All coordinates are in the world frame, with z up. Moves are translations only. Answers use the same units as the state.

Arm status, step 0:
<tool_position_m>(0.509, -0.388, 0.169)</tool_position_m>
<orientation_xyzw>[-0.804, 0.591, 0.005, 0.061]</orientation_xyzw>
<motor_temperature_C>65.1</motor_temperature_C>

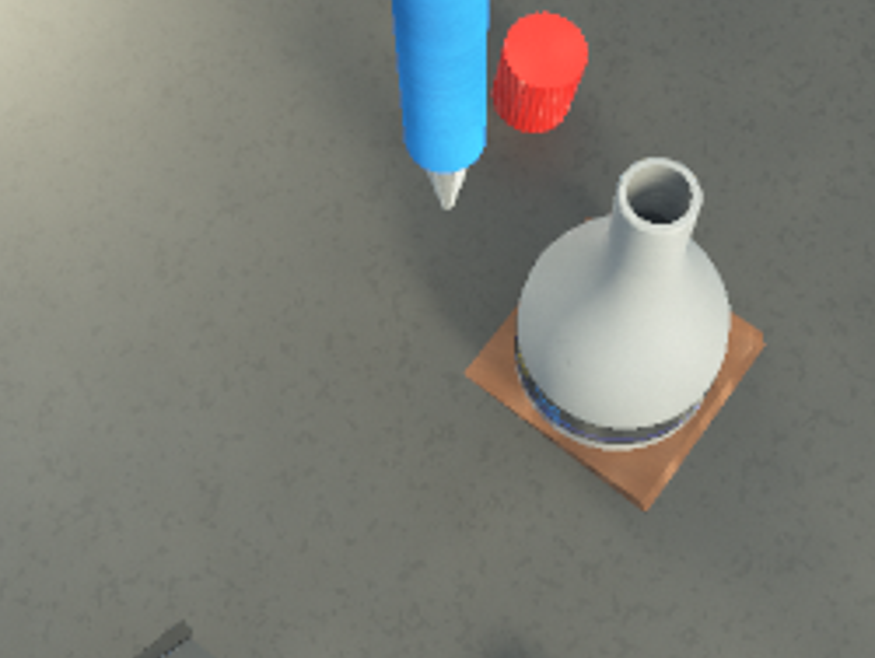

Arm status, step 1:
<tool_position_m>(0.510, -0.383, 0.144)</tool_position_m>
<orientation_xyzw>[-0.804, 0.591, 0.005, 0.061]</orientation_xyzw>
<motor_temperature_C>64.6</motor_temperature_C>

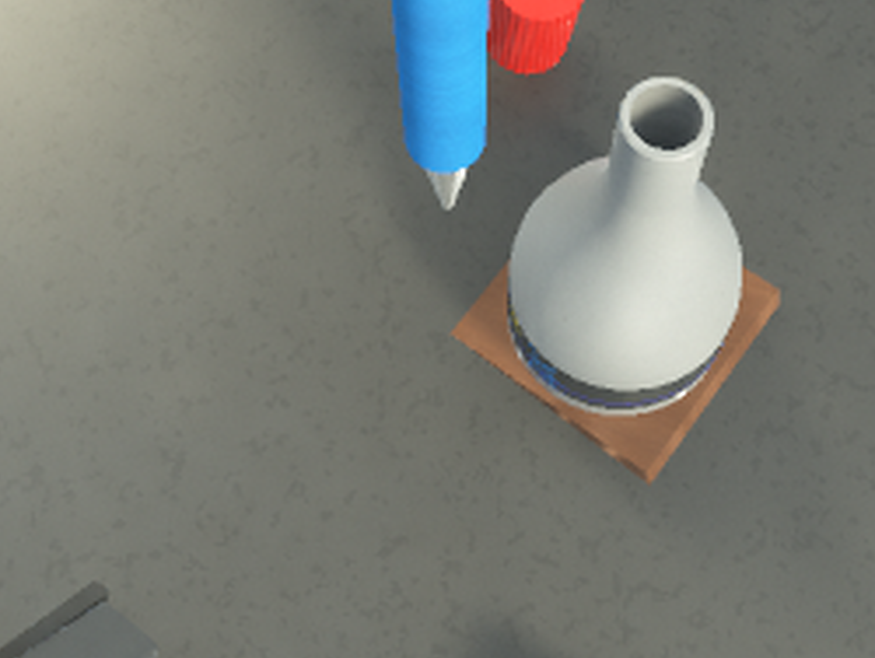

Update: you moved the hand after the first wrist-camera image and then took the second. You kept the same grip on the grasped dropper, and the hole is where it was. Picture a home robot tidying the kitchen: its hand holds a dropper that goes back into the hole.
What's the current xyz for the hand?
(0.510, -0.383, 0.144)
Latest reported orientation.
[-0.804, 0.591, 0.005, 0.061]
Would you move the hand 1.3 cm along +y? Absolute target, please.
(0.510, -0.370, 0.144)
